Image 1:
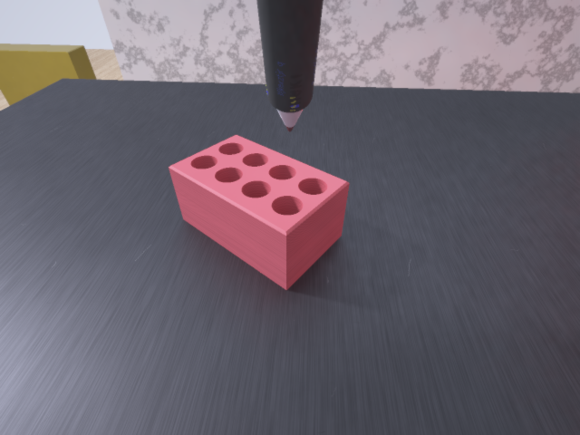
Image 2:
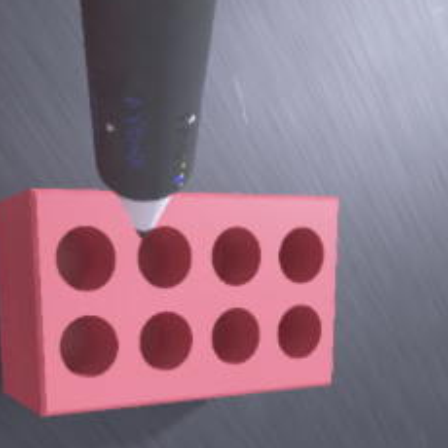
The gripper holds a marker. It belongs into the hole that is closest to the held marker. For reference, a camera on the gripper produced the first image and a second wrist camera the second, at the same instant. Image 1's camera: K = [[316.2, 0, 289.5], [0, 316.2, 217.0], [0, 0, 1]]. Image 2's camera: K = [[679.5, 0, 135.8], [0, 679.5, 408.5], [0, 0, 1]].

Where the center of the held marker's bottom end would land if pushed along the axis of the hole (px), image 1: [289, 211]
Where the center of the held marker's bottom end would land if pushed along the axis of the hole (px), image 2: [69, 245]
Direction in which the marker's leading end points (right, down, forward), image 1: [0.00, 0.25, 0.97]
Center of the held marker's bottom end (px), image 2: [143, 235]

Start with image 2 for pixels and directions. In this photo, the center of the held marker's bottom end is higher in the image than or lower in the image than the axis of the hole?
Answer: Higher

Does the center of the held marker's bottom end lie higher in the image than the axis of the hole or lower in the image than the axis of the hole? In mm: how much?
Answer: Higher, 3.9 mm

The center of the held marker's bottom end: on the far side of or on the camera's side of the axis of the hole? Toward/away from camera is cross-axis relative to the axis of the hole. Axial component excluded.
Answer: Camera's side

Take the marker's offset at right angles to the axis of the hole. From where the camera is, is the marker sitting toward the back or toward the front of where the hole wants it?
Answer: front
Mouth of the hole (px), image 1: [287, 205]
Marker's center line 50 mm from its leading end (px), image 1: [290, 36]
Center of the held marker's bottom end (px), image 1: [290, 130]

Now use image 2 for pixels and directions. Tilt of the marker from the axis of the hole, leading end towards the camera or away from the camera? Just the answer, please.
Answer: Away

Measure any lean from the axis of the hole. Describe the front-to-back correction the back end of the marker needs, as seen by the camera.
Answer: Leaning away from the camera
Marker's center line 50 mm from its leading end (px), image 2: [147, 41]
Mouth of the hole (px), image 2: [86, 258]

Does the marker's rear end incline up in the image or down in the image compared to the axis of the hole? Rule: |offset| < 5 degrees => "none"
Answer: Up

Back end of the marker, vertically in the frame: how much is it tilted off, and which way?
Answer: 28°, up
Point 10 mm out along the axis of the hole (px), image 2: [100, 258]

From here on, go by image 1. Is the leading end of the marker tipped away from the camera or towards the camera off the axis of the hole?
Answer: Away

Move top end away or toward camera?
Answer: away

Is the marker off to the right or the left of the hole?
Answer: It's off to the right.

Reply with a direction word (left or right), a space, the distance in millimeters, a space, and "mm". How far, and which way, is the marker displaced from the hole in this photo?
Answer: right 1.2 mm

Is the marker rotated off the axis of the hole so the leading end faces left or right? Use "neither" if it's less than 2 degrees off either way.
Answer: neither
